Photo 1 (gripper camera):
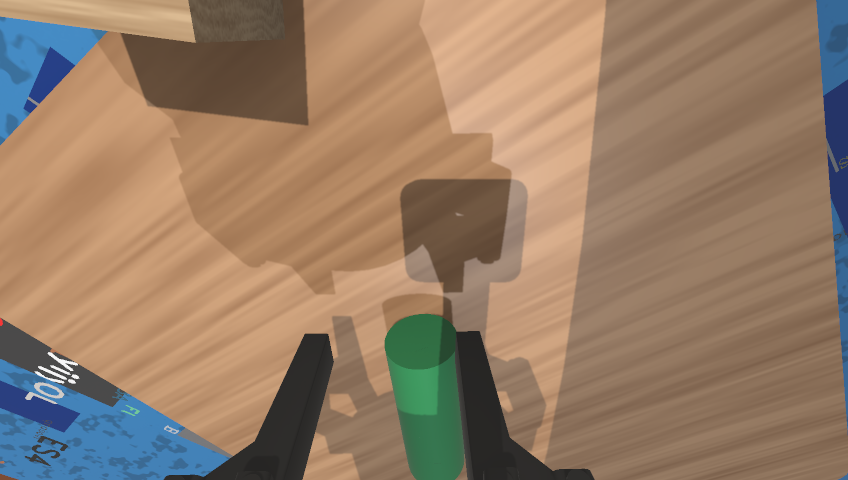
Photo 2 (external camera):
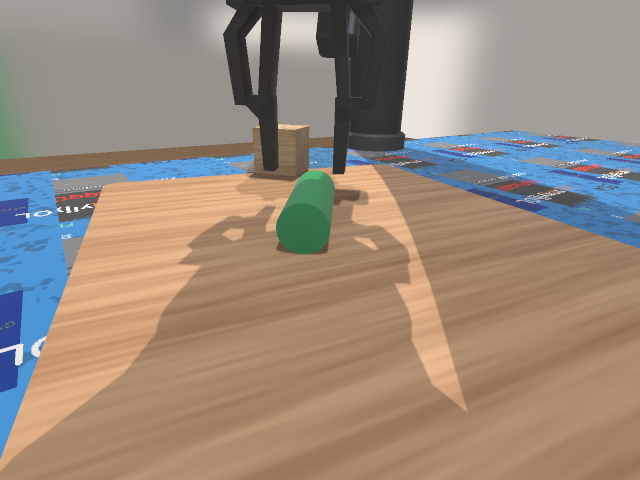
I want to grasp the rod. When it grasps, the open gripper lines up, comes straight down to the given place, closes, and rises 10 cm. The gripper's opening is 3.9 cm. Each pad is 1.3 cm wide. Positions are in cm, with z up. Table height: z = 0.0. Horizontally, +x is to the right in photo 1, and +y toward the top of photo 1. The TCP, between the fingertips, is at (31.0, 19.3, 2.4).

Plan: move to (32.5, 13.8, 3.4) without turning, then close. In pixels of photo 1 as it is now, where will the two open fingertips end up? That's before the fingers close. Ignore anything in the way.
(387, 475) and (492, 474)

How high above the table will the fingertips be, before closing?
3.4 cm

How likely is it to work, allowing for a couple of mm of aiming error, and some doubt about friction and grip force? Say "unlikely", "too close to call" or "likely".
unlikely

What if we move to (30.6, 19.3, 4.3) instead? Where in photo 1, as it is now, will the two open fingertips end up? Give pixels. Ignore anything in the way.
(303, 403) and (449, 401)

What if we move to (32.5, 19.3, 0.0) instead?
(385, 299) and (490, 298)

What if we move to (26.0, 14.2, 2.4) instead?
(218, 442) and (319, 441)
